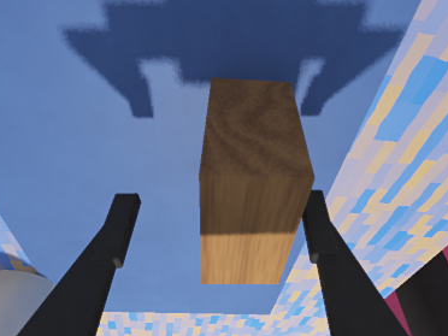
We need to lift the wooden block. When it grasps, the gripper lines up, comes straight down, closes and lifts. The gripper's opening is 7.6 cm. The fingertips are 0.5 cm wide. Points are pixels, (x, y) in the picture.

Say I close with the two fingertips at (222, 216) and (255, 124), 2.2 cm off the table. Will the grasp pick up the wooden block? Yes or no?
No
